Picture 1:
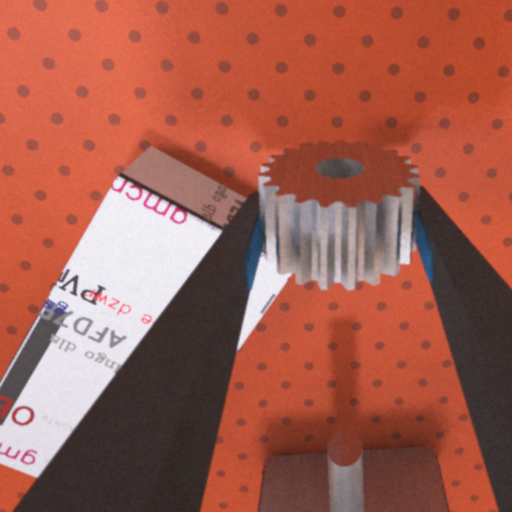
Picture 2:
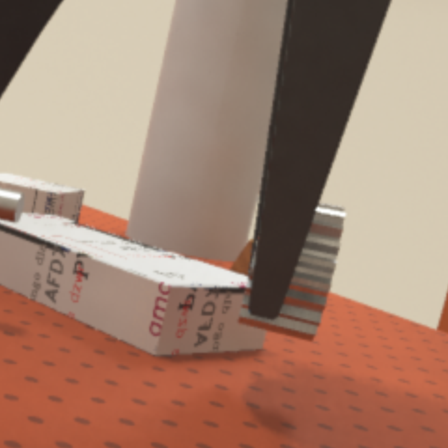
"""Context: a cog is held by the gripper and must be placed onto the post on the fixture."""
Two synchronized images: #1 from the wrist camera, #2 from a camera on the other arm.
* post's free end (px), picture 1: (344, 447)
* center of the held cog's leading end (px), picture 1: (339, 237)
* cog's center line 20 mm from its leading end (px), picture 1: (339, 168)
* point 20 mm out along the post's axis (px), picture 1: (343, 396)
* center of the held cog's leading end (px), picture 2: (252, 258)
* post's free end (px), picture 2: (19, 208)
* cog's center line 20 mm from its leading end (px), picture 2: (326, 274)
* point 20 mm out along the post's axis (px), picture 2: (78, 220)
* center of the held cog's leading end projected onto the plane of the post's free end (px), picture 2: (19, 208)
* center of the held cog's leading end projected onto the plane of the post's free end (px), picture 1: (346, 447)
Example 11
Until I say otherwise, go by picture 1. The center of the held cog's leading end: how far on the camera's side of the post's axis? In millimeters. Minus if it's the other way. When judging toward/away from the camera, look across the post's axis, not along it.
0.0
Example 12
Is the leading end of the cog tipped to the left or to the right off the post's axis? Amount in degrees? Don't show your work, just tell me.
left, 2 degrees
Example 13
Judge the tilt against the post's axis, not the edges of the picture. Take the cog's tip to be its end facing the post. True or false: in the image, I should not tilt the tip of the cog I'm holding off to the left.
True
